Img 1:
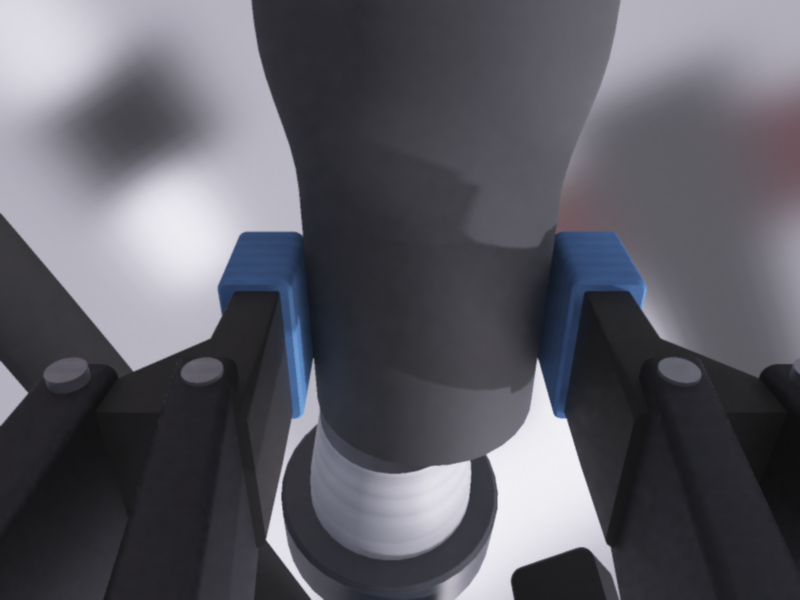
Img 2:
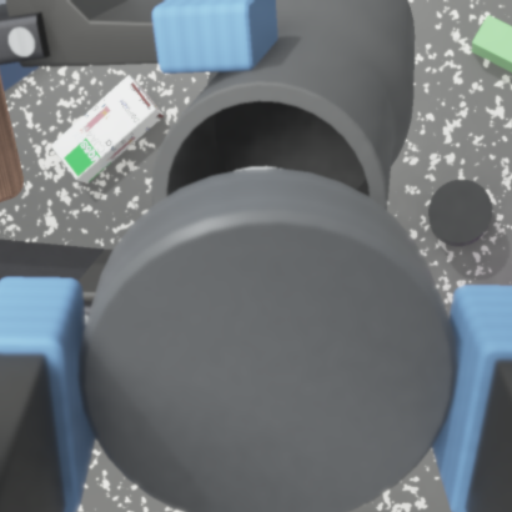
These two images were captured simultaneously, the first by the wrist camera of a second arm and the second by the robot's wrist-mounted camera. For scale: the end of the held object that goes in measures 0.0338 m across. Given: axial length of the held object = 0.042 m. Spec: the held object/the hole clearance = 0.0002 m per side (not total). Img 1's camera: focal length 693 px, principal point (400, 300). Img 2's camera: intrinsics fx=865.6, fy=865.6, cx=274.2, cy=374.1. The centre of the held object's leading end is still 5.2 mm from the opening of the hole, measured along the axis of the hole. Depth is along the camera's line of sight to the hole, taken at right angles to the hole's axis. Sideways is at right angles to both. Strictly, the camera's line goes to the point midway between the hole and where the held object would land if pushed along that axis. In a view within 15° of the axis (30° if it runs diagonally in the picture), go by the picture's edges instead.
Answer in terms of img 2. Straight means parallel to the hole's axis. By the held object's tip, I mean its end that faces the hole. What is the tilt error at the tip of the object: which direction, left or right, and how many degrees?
Left, 10°
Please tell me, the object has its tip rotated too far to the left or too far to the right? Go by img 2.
Too far to the left.
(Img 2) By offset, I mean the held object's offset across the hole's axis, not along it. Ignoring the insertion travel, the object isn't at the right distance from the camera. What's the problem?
It's too far from the camera.
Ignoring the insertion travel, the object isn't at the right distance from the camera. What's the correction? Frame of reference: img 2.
Bring it closer to the camera.
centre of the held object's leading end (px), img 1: (393, 409)
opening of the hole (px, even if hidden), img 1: (424, 387)
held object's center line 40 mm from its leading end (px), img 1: (388, 514)
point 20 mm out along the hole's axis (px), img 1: (422, 461)
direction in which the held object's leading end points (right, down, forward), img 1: [0.04, -0.72, -0.70]
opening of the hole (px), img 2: (267, 205)
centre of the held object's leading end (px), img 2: (262, 249)
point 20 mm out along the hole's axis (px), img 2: (247, 253)
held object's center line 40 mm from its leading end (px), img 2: (269, 383)
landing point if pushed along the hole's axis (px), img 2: (266, 237)
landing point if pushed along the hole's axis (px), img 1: (393, 388)
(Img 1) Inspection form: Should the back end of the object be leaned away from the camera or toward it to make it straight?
The back end should be leaned 10° toward the camera.
